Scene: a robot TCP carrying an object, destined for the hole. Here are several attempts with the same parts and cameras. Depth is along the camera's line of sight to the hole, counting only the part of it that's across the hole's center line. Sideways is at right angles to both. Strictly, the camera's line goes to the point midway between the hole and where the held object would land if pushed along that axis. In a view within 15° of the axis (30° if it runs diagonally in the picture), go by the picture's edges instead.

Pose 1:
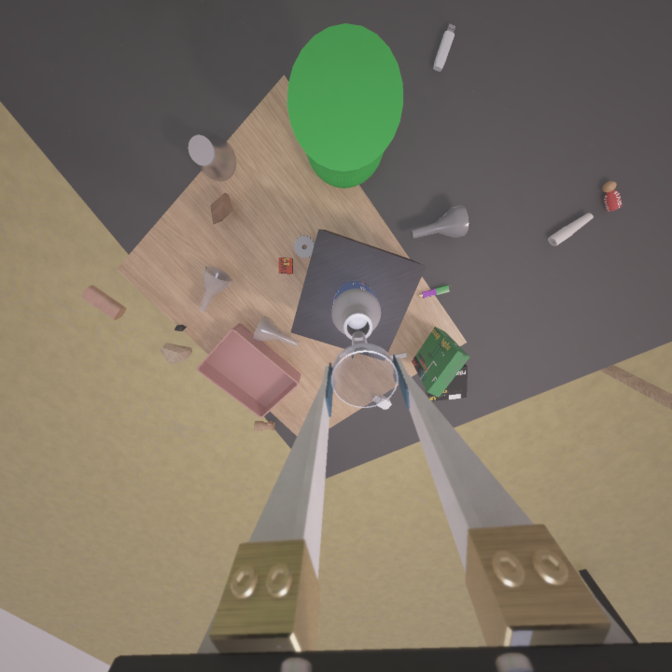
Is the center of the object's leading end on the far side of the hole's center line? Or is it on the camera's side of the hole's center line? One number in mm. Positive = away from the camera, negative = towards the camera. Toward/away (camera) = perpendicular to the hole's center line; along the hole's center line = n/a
1.5

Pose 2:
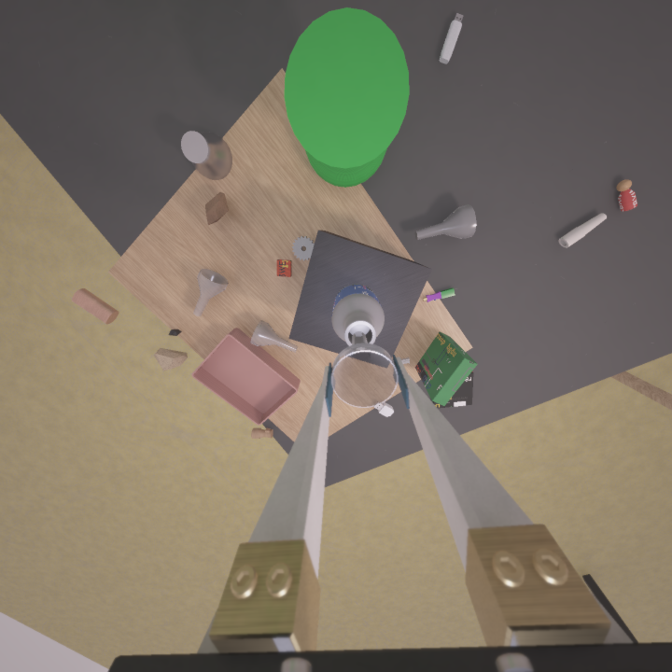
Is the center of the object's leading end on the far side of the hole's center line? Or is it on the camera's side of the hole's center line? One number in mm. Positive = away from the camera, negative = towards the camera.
1.2

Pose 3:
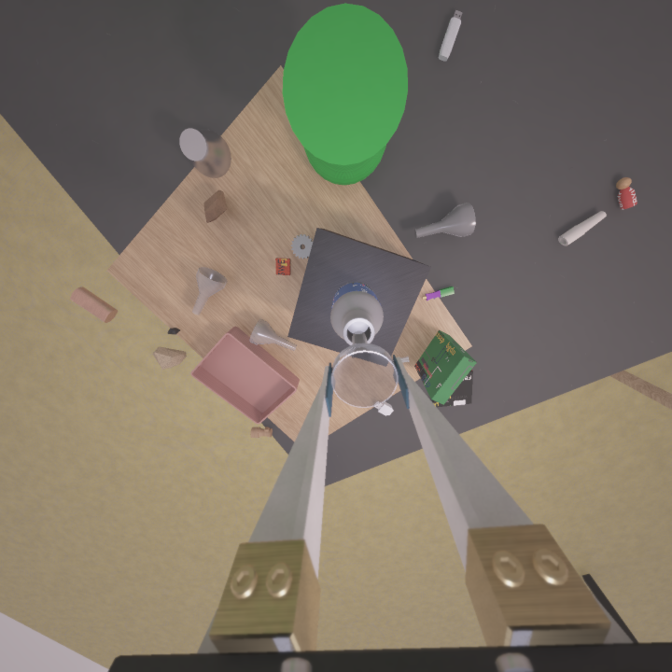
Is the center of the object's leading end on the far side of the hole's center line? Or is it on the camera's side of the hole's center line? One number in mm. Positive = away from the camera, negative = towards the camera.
3.2

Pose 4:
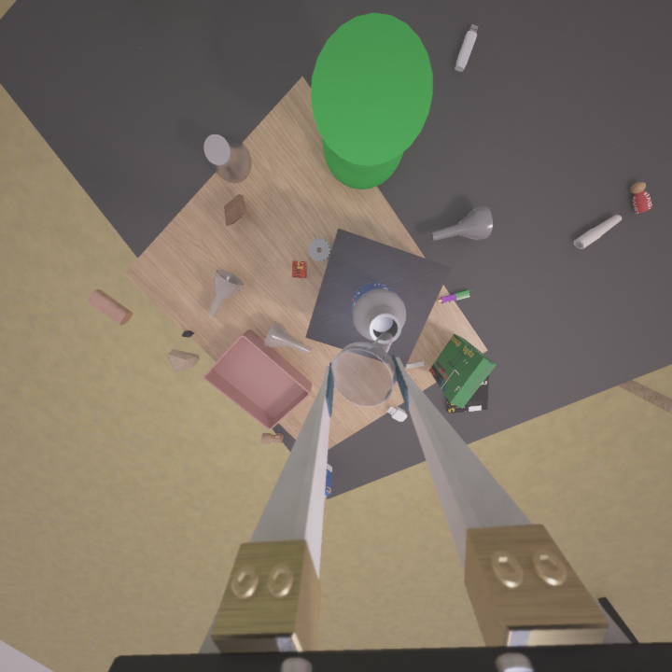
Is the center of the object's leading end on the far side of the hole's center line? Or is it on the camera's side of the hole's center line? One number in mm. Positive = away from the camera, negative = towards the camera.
6.0

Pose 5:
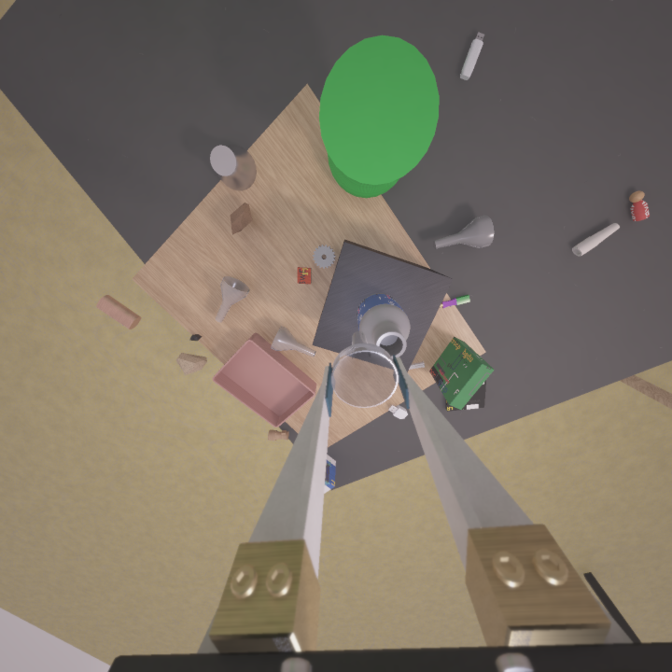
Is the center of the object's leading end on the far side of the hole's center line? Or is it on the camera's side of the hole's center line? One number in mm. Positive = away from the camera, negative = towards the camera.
-18.4

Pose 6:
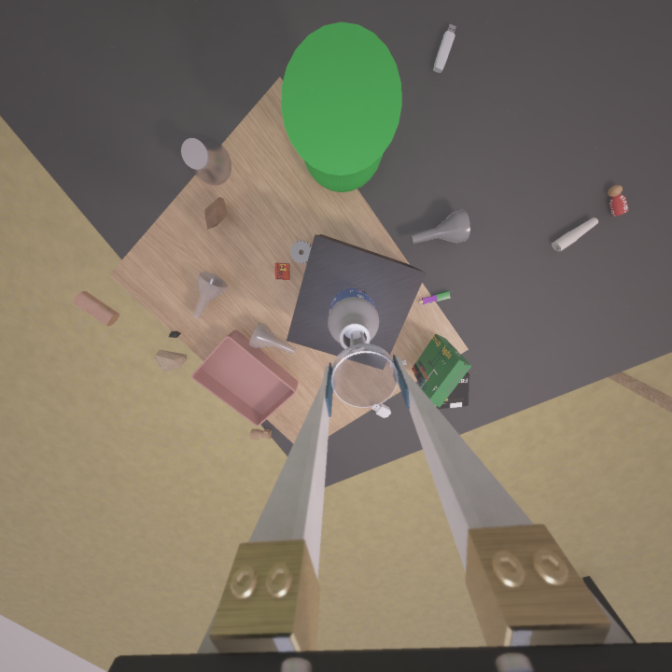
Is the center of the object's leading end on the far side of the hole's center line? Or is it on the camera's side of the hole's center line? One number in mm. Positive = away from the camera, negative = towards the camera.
-3.5

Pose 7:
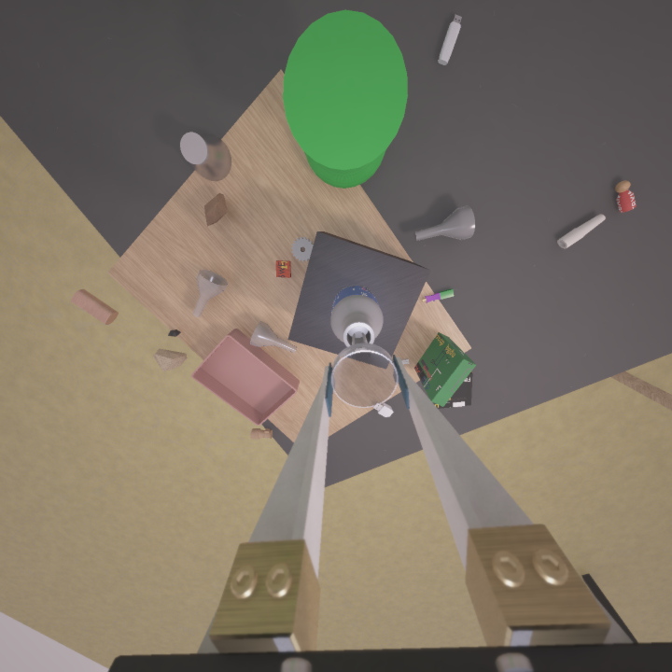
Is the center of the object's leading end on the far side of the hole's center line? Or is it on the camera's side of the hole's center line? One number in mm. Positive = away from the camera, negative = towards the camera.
0.0

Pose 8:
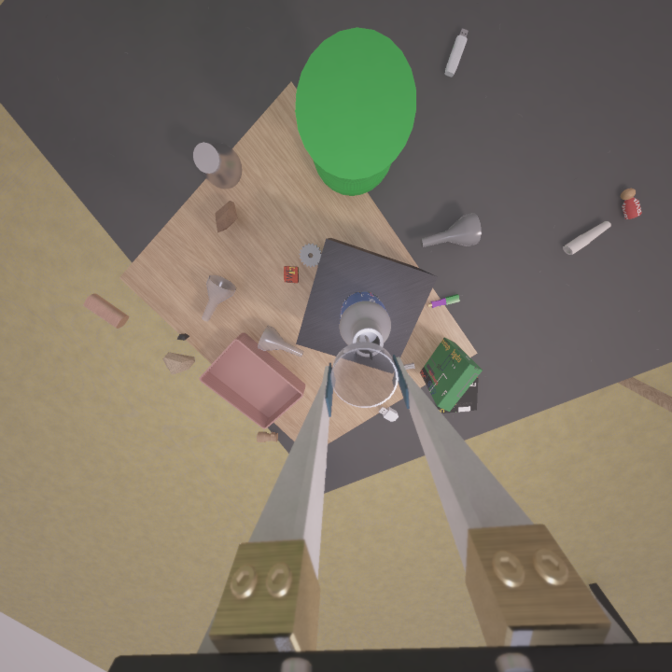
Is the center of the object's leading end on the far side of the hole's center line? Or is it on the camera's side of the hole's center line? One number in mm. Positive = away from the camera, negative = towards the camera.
-3.8
